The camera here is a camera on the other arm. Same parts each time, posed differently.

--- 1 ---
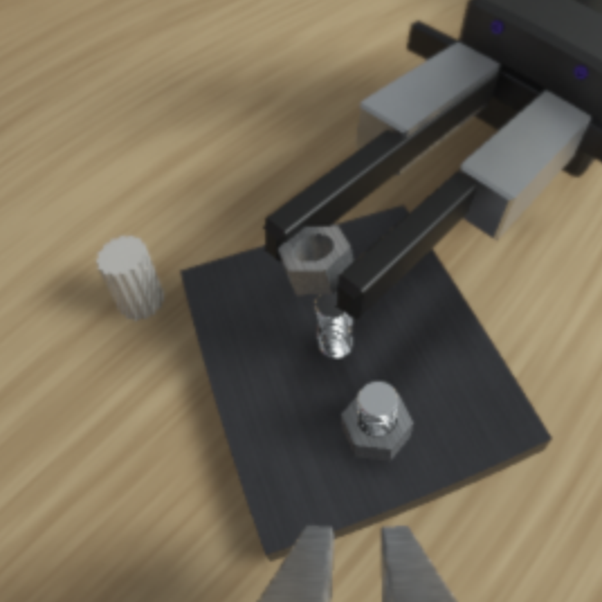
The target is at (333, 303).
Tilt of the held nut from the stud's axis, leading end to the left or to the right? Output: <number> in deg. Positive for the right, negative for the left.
9
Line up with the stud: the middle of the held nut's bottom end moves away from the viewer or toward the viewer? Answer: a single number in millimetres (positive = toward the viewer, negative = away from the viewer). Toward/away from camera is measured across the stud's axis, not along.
1.4
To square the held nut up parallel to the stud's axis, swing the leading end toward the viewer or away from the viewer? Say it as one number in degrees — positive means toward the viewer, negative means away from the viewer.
-8
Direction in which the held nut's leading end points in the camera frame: [0.17, 0.72, 0.67]
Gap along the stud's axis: 11.5 mm

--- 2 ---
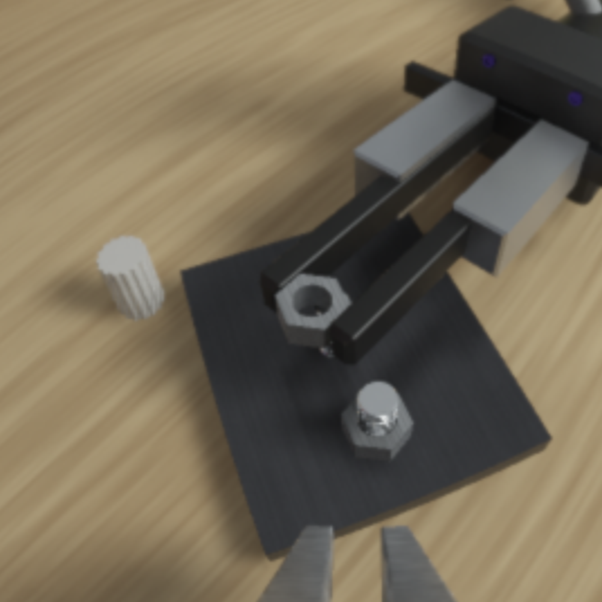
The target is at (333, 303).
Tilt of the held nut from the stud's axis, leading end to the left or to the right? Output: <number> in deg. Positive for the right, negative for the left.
-2
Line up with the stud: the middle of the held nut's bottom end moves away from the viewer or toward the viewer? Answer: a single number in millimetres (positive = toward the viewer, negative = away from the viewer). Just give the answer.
-6.6
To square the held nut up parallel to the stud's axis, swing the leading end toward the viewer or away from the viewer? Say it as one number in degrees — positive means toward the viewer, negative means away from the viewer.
-1
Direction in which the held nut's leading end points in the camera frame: [-0.03, 0.66, 0.75]
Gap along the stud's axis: 2.1 mm

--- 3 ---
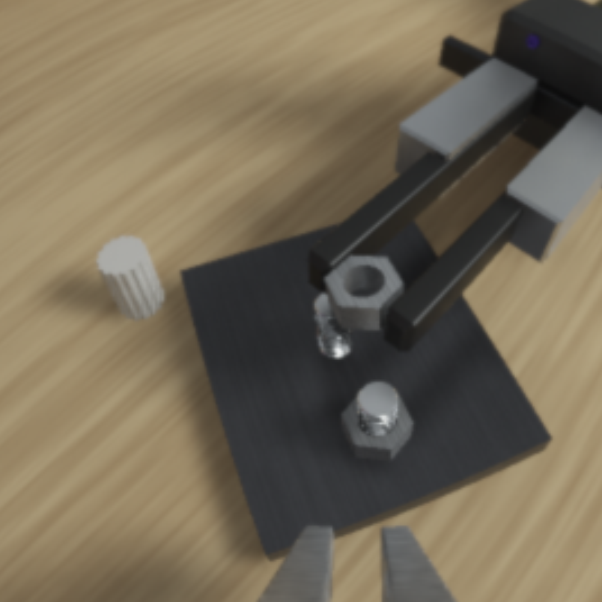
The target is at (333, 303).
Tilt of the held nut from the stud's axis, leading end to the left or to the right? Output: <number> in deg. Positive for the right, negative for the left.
3
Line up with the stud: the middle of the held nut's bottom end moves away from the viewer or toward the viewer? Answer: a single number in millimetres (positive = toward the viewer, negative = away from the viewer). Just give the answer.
-8.4
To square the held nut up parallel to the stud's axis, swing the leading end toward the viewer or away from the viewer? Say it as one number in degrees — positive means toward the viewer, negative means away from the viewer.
-3
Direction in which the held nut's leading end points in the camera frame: [0.07, 0.68, 0.73]
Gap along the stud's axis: 10.6 mm

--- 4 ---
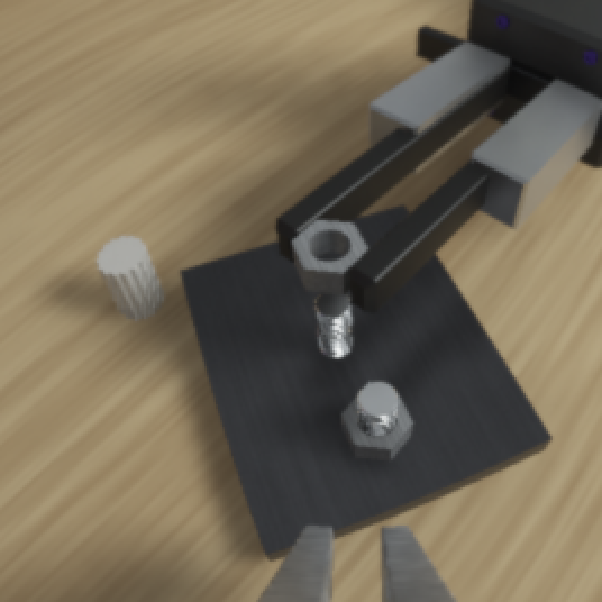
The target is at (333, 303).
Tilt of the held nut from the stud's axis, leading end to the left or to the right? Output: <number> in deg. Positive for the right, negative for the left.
0
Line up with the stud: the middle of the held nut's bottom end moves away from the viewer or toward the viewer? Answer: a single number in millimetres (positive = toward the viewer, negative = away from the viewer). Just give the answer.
0.0
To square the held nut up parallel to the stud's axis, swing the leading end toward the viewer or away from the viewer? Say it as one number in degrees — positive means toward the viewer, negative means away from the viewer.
0
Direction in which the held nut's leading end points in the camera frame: [0.01, 0.65, 0.76]
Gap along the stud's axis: 14.5 mm

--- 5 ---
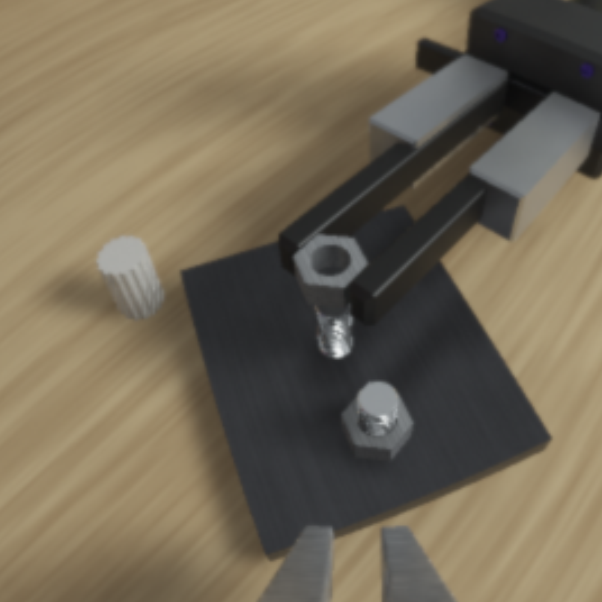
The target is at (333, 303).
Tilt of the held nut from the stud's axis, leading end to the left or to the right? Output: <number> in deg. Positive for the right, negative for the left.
0
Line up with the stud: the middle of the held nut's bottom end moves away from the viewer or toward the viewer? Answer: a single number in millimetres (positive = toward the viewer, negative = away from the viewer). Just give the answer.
-0.1
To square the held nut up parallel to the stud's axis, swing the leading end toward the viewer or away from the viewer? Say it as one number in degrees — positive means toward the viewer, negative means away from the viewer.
0
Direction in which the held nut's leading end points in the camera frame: [0.01, 0.65, 0.76]
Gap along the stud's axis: 9.3 mm

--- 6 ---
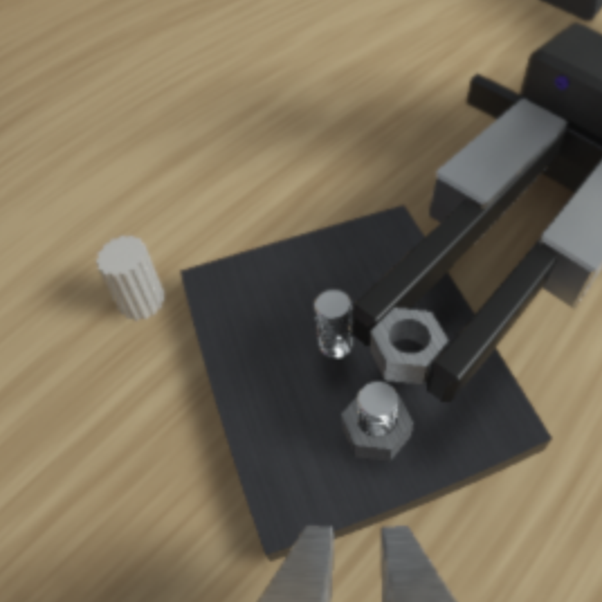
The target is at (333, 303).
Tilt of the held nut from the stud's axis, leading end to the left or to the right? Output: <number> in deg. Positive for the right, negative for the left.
-1
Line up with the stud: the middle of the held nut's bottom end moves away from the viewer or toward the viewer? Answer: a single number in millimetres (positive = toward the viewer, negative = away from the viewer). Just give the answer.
-16.3
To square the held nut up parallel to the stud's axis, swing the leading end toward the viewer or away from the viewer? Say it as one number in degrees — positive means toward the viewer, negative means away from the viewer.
-2
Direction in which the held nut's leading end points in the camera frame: [-0.01, 0.67, 0.74]
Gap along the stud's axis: 0.5 mm

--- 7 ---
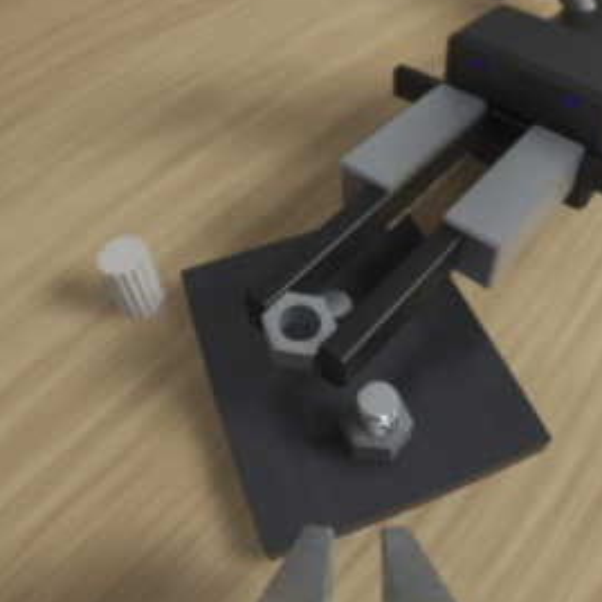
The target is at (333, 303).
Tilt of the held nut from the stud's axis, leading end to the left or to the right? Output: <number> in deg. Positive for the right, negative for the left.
-6
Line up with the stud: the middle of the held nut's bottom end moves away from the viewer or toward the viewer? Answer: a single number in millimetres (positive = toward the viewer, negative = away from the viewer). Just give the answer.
-12.5
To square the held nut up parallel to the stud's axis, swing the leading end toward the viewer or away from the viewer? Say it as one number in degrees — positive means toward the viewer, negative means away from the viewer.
6
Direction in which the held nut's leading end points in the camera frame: [-0.10, 0.58, 0.81]
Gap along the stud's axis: 3.1 mm

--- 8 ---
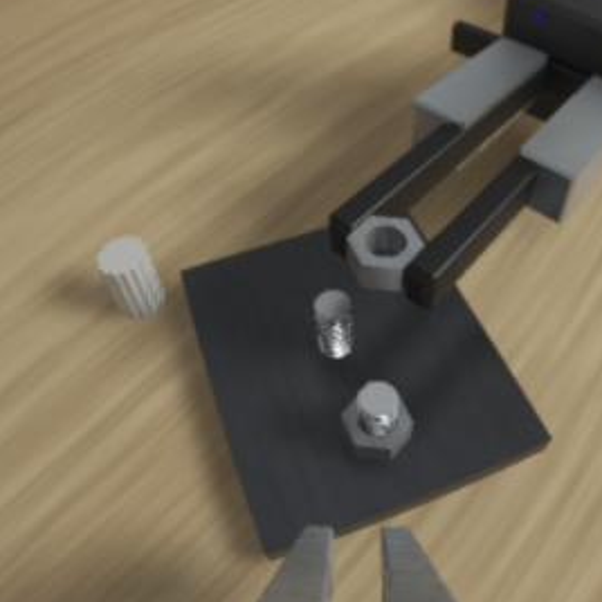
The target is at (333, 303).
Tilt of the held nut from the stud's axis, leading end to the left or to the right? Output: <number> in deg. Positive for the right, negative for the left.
0
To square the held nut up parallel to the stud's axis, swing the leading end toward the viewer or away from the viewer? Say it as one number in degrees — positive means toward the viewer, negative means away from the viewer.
0
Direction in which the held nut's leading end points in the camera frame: [0.01, 0.65, 0.76]
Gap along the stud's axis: 15.8 mm
